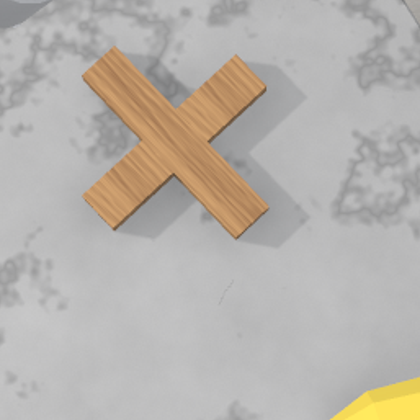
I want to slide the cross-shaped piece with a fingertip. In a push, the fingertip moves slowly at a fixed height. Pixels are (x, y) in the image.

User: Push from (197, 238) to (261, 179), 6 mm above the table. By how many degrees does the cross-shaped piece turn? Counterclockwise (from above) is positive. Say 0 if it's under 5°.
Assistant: 29
